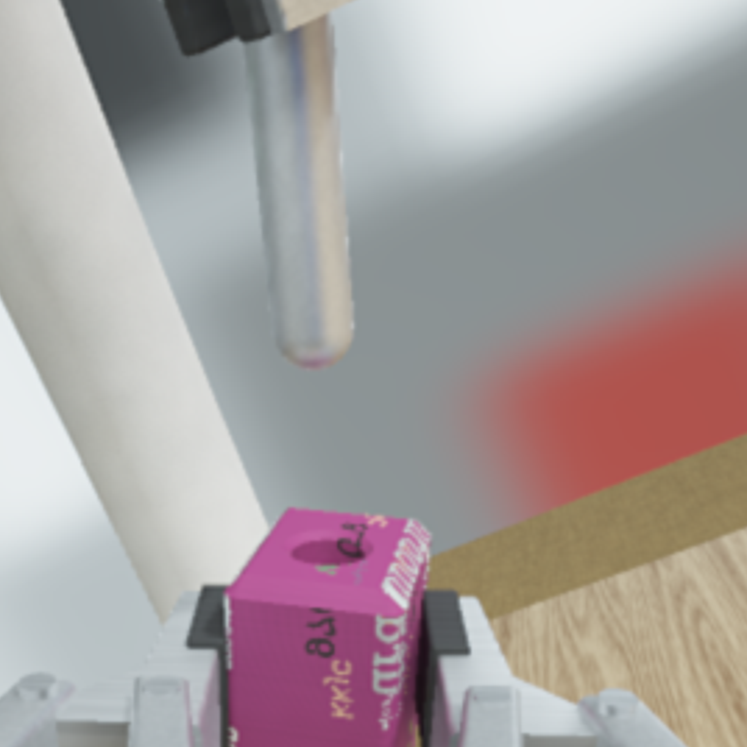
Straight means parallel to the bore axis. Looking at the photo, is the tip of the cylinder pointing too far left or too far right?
It's pointing too far right.
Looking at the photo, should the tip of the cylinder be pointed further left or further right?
It should be pointed further left.
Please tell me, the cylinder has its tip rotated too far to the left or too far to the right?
Too far to the right.
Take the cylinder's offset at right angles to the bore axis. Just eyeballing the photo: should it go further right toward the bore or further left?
It should go further right.
